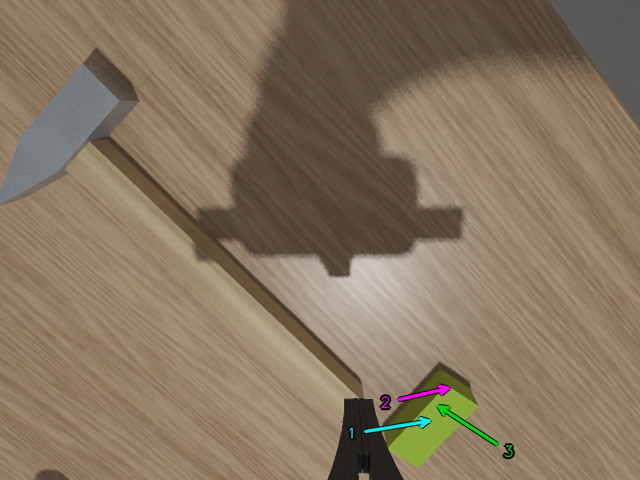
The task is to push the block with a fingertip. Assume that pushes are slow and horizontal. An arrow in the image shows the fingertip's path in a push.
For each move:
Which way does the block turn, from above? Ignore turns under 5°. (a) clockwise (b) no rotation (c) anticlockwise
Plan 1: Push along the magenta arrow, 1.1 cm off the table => a
